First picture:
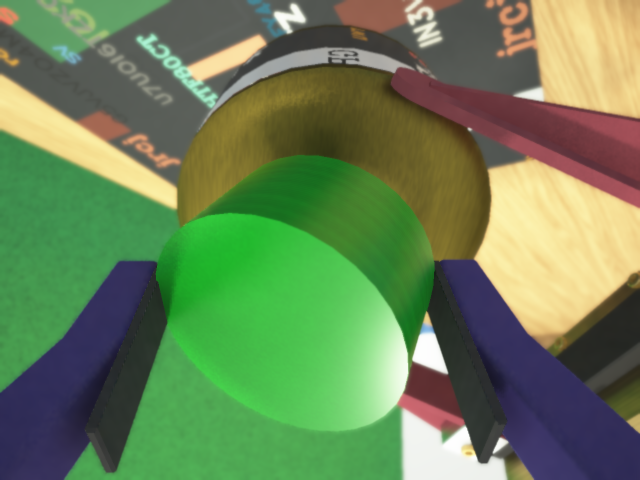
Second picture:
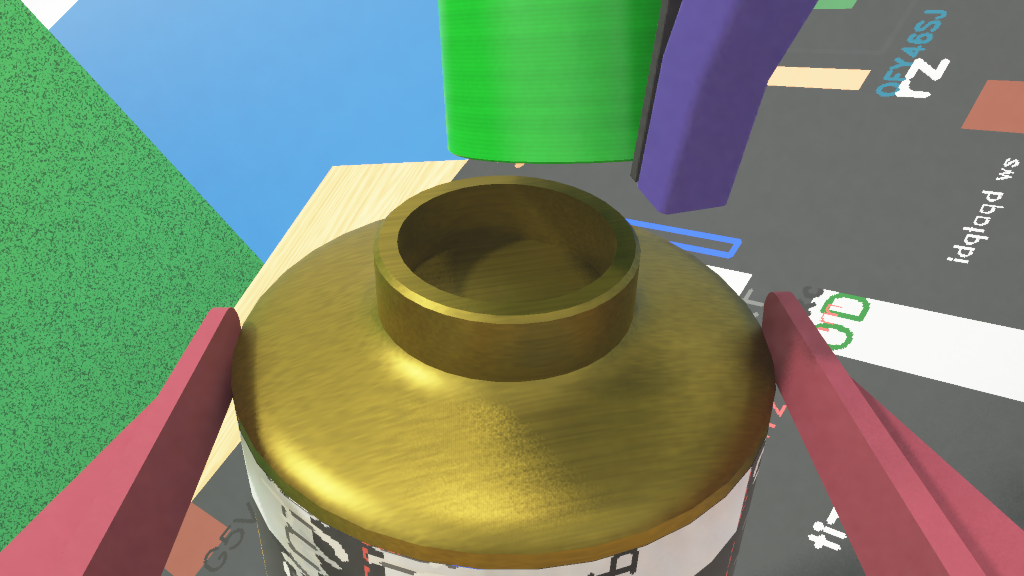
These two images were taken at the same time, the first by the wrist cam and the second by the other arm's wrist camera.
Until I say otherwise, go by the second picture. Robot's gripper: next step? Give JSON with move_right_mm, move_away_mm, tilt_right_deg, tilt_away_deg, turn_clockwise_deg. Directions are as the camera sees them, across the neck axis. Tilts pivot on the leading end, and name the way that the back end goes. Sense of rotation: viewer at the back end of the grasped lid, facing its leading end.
{"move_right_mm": -12.9, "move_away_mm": -8.5, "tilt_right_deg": 5, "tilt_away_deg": -20, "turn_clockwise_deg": 0}
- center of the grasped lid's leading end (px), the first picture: (323, 259)
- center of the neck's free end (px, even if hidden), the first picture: (332, 273)
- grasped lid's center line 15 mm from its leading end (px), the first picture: (292, 303)
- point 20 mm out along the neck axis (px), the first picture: (331, 335)
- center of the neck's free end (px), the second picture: (507, 238)
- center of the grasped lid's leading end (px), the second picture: (595, 142)
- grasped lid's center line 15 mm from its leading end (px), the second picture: (592, 42)
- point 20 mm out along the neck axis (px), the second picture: (510, 121)
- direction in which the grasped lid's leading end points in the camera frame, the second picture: [0.05, 0.96, 0.26]
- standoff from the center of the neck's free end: 13.0 mm
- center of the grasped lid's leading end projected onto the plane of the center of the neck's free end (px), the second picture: (589, 213)
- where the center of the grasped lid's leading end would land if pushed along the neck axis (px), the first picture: (324, 223)

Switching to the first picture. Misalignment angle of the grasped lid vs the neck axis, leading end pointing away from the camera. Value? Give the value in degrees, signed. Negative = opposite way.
4

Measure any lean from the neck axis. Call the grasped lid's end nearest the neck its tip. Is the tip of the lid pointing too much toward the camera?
No
